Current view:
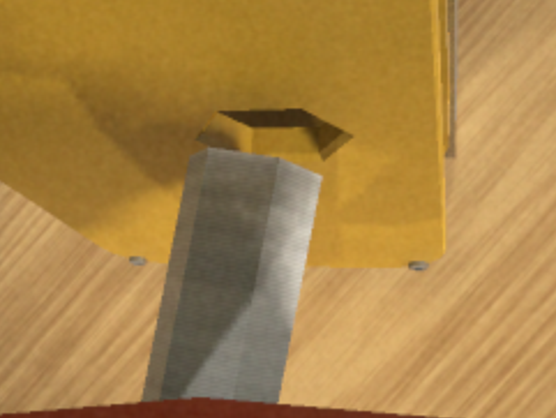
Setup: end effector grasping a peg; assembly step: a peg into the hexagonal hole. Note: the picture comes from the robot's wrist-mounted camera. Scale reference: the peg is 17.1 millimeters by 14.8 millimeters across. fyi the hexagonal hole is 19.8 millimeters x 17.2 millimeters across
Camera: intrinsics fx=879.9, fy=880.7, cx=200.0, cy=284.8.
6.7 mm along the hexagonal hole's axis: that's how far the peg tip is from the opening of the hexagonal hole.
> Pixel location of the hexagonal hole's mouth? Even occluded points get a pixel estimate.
(272, 138)
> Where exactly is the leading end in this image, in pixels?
(254, 165)
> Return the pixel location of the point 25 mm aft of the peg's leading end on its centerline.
(216, 362)
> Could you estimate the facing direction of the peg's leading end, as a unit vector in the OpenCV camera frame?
[0.19, -0.98, 0.04]
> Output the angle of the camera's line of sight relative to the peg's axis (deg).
80 deg
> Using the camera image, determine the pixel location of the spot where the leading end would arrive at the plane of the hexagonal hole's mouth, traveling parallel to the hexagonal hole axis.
(258, 115)
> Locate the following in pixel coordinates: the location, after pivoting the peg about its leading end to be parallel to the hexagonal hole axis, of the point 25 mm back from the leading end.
(239, 365)
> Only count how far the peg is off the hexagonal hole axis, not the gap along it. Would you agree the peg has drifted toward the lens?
Yes
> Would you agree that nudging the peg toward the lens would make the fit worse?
Yes
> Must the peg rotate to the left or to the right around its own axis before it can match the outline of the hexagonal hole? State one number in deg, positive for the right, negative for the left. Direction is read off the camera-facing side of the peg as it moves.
-4
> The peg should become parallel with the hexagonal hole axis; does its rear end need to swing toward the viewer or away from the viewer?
toward
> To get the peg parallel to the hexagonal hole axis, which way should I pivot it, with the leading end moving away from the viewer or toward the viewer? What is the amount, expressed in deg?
away, 9 deg
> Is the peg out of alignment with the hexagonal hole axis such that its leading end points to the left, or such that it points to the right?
right
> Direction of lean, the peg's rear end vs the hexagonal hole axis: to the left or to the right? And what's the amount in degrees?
left, 7 deg
